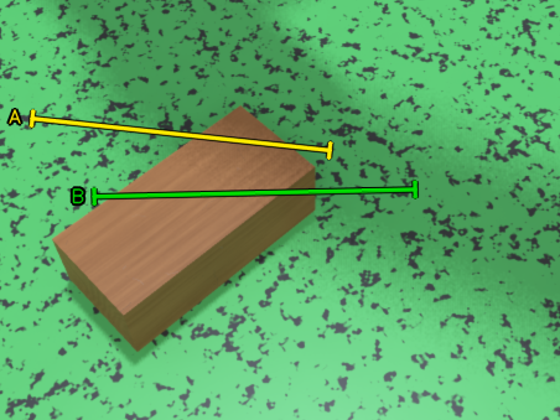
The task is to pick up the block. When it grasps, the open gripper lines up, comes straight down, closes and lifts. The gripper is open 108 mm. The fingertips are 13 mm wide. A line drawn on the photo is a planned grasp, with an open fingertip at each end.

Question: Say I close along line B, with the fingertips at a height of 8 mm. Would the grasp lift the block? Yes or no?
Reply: Yes
